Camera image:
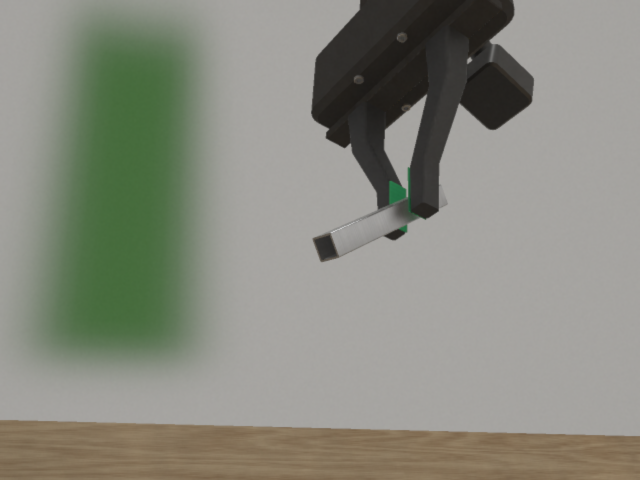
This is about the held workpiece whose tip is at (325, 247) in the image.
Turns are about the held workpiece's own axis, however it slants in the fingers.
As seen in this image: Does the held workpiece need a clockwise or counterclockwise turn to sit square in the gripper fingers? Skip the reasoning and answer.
counterclockwise
